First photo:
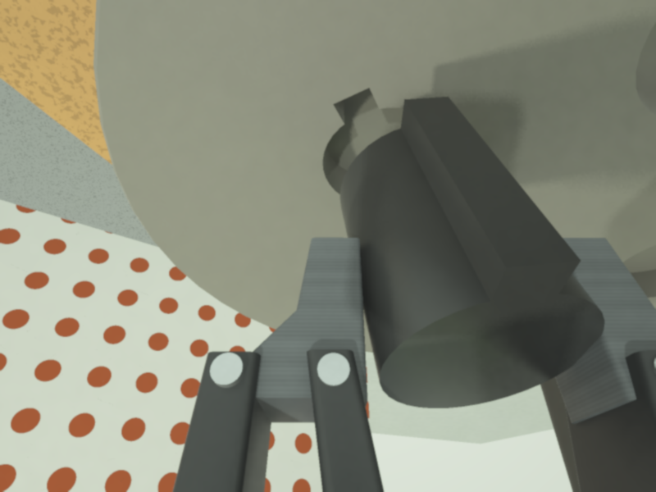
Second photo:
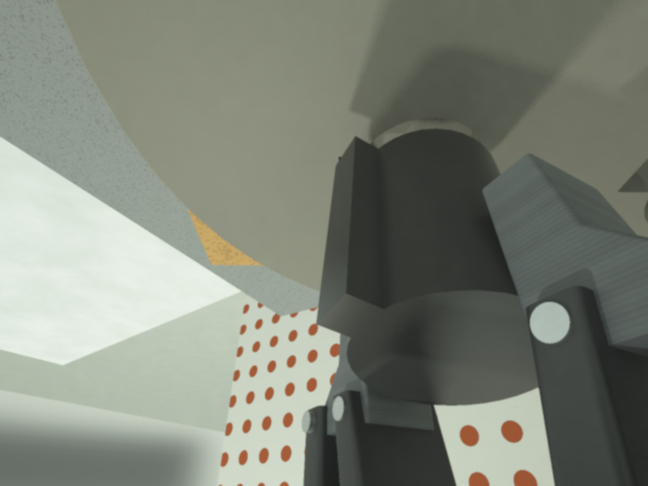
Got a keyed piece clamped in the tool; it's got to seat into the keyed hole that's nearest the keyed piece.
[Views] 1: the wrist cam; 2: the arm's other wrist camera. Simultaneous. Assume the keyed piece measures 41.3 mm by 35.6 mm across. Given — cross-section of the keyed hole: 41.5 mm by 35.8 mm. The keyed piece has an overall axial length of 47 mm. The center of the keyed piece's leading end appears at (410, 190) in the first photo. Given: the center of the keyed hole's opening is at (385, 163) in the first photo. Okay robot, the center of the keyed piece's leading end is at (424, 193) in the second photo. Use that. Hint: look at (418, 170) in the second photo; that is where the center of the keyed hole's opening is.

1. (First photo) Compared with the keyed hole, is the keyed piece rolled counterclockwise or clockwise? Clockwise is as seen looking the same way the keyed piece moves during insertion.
clockwise
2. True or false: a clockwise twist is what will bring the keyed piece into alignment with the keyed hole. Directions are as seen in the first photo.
False
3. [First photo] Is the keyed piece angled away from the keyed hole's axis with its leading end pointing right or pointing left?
left
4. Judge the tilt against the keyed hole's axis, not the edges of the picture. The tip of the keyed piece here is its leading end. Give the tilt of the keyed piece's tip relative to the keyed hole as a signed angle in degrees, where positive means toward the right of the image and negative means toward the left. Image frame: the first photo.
-9°
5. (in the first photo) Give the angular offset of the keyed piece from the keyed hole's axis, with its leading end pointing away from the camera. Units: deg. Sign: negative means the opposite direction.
7
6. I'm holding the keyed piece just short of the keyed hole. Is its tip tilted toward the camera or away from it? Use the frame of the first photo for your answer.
Away from the camera.
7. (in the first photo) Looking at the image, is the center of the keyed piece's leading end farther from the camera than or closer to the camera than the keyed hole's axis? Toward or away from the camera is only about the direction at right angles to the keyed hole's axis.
closer
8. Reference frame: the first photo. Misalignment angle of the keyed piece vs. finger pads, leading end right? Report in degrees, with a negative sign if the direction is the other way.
-7
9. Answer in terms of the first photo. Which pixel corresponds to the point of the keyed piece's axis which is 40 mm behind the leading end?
(472, 327)
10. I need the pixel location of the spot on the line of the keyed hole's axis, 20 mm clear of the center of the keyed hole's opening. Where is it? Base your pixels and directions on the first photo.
(392, 217)
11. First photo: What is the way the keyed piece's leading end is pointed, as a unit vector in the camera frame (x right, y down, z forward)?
[-0.11, -0.70, 0.71]
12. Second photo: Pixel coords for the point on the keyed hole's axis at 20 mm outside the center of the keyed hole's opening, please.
(429, 223)
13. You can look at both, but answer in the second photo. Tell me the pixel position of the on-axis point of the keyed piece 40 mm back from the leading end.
(447, 325)
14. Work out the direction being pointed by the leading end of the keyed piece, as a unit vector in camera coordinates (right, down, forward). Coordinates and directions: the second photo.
[0.09, -0.69, 0.72]
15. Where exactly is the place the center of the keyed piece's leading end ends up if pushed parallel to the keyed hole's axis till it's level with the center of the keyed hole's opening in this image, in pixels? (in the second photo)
(416, 154)
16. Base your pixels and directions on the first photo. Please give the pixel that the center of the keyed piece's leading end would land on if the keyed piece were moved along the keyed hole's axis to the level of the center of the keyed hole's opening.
(403, 151)
